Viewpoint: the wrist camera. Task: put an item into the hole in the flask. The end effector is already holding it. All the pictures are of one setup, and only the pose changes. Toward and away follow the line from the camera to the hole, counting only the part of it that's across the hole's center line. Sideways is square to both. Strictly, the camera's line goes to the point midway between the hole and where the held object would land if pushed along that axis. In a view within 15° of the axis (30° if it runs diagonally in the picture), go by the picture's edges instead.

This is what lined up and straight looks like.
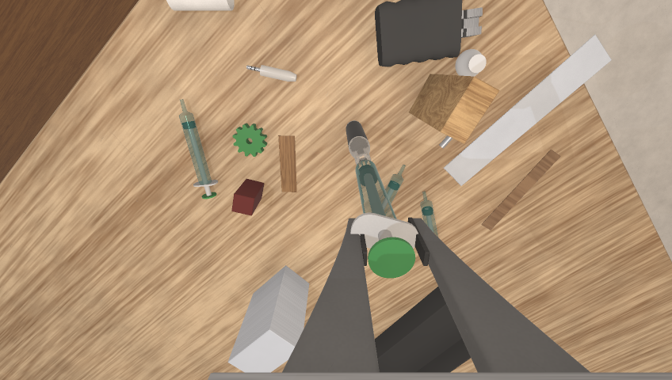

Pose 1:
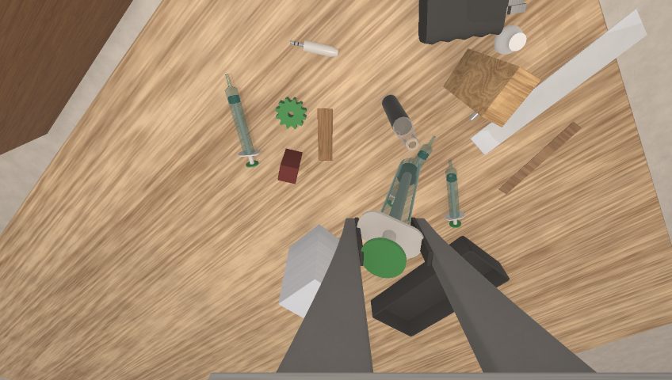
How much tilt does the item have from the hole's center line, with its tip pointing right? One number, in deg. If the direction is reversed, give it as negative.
+12

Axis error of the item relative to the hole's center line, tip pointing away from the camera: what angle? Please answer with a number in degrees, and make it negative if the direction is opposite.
+17

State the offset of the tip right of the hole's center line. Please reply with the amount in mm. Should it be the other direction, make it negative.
-5.1

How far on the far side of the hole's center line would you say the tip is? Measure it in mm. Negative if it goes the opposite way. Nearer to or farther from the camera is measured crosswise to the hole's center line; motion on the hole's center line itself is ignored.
-9.5

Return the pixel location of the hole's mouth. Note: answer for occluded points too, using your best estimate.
[412, 144]

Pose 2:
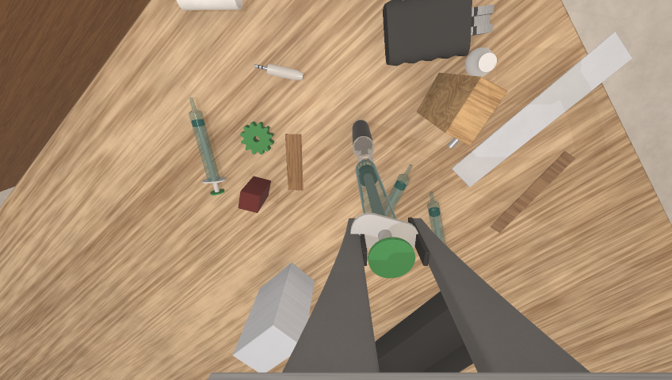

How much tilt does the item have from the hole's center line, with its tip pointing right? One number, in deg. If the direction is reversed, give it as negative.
-3

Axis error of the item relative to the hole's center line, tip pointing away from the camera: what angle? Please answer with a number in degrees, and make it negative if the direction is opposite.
0

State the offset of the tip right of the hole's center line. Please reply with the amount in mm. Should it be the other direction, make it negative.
-1.4

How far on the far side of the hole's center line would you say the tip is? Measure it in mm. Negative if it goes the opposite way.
-0.4

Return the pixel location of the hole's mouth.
[365, 162]

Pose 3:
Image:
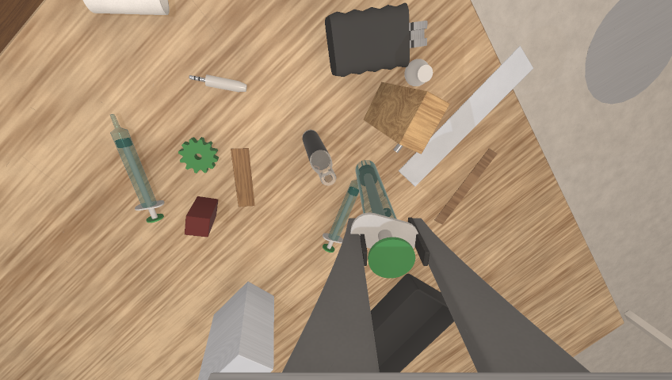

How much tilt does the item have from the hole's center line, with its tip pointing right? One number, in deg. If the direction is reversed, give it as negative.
+11

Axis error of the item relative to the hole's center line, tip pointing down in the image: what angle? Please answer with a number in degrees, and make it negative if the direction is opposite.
+1

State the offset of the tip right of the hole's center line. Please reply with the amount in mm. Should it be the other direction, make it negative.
+24.4

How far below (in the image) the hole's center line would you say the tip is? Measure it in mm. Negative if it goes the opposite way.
-10.3

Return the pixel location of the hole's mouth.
[328, 178]

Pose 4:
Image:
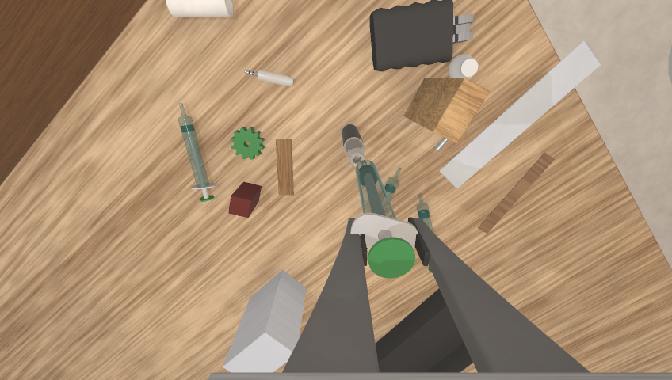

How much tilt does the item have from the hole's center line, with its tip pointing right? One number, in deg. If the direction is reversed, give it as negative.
+1

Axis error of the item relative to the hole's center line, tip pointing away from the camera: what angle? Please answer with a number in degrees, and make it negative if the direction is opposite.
-2

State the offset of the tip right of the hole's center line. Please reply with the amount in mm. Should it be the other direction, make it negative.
+3.8

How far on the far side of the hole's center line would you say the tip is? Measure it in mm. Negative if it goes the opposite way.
+1.2

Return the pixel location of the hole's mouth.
[357, 160]

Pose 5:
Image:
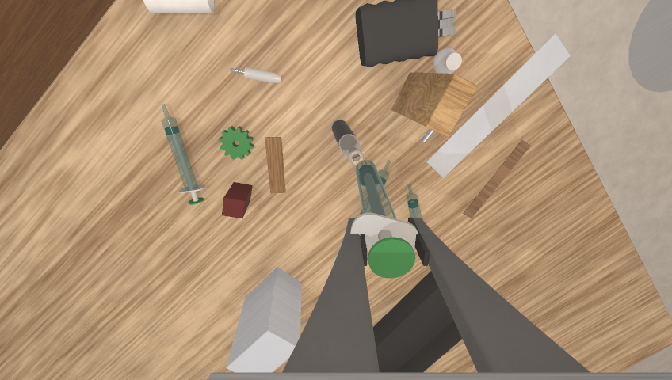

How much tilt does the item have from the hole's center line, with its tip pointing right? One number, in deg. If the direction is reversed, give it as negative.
+5

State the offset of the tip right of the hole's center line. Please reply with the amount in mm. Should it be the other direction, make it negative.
+2.9

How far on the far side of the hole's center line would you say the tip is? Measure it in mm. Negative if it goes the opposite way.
+1.7

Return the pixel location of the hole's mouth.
[356, 157]

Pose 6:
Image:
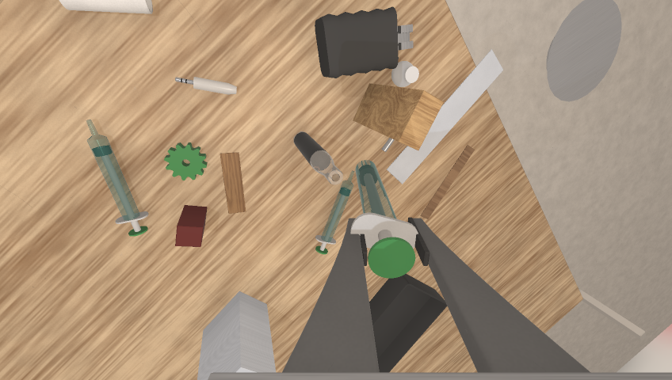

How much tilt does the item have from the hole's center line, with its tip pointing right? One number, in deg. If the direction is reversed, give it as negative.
+18

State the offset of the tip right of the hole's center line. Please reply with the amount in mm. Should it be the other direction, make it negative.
+18.9

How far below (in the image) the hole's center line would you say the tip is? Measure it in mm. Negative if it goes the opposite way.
-10.2

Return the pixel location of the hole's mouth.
[335, 177]

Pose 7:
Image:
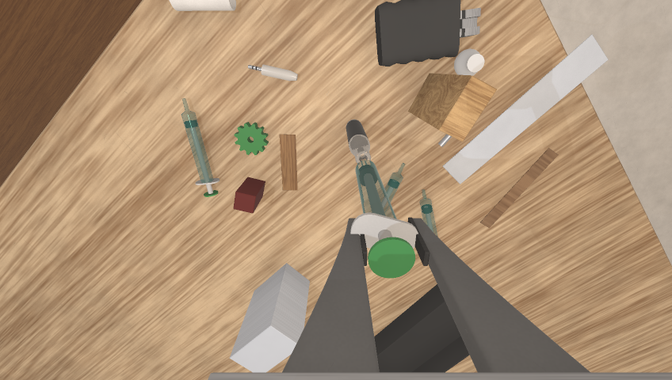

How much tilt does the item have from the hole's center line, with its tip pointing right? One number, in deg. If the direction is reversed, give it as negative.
0

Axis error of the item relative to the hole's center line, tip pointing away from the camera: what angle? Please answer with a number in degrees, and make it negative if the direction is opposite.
0

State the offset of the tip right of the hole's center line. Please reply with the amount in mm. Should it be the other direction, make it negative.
-0.5

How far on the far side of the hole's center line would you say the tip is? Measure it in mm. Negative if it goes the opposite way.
+0.4

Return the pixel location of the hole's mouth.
[363, 158]
